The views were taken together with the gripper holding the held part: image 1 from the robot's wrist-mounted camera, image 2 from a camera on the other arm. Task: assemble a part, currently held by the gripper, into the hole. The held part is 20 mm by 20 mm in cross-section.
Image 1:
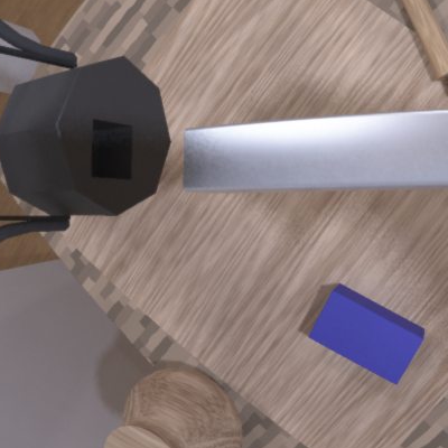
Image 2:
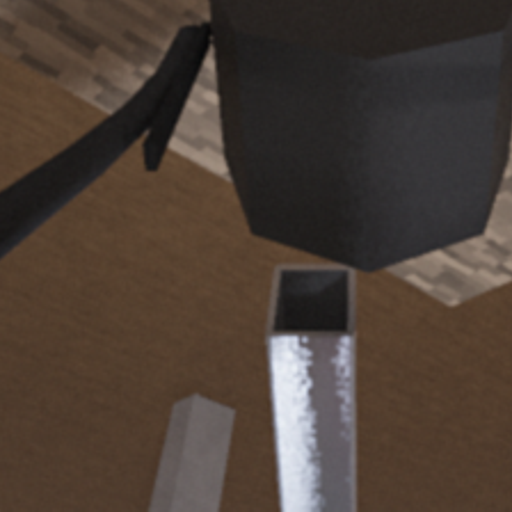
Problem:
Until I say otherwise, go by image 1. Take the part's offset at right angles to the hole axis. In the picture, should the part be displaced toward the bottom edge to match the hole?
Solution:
No
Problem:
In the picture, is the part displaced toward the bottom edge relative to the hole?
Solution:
Yes
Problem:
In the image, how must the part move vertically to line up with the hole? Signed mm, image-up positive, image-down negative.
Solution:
+6.5 mm
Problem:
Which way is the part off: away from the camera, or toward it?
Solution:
away
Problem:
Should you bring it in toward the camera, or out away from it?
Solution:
In toward the camera
